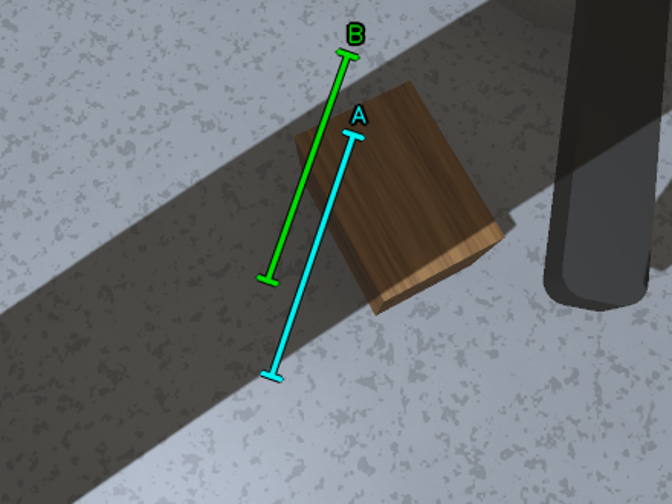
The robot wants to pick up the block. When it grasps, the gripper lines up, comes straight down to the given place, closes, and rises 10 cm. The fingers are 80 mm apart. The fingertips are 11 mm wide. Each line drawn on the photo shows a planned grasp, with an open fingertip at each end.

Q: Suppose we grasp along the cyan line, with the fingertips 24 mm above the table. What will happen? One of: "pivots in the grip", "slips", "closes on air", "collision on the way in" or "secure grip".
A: collision on the way in
